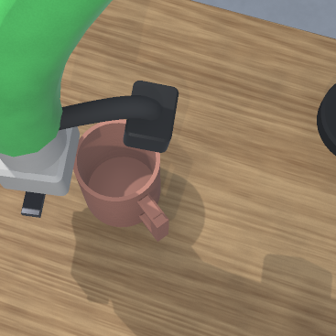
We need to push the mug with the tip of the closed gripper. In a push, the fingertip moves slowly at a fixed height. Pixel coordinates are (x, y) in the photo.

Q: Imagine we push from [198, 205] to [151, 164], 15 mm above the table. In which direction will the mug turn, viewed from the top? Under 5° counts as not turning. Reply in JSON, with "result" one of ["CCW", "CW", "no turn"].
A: {"result": "CCW"}
